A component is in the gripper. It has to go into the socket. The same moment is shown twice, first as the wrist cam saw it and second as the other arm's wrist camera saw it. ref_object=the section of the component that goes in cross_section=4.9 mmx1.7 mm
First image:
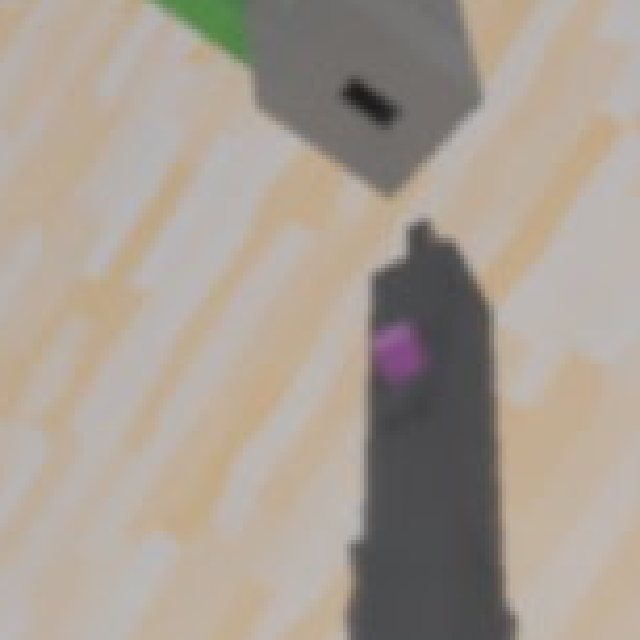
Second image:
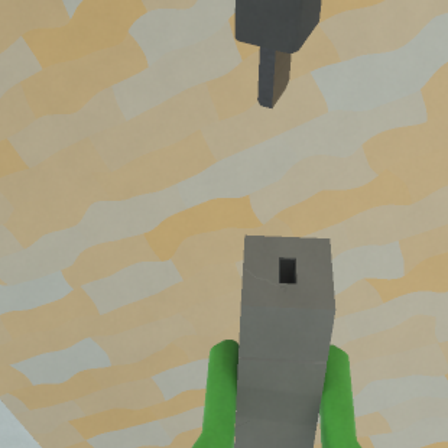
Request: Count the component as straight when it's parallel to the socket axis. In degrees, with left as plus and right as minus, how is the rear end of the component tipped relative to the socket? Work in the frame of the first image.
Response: +5°

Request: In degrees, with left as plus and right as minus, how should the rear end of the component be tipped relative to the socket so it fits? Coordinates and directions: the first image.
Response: -5°

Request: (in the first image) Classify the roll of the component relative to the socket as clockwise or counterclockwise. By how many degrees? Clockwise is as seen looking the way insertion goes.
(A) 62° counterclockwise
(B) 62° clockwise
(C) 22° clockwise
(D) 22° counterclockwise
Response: C

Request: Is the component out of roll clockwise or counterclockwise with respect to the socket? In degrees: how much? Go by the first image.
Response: 22° clockwise

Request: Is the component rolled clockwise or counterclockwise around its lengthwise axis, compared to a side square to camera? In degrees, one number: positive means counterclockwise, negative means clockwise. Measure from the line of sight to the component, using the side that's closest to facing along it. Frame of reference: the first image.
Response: 26

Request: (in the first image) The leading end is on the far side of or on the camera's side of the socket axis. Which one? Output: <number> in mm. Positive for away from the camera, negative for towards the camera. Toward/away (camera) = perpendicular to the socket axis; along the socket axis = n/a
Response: -2.2

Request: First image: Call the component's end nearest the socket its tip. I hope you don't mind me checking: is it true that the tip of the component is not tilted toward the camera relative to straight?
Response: Yes

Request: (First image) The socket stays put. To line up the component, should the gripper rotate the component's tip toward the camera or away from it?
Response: Rotate the tip 7° toward the camera.
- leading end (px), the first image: (431, 241)
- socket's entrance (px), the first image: (370, 103)
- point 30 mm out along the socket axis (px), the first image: (408, 320)
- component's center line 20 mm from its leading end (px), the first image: (432, 383)
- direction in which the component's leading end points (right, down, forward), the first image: [0.07, -0.68, 0.73]
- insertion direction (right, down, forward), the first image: [-0.05, -0.75, 0.66]
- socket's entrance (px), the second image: (287, 270)
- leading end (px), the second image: (273, 97)
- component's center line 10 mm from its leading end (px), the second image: (278, 11)
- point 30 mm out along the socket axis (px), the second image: (309, 45)
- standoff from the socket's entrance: 24.1 mm
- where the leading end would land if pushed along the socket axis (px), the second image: (261, 269)
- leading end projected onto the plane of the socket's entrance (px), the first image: (398, 73)
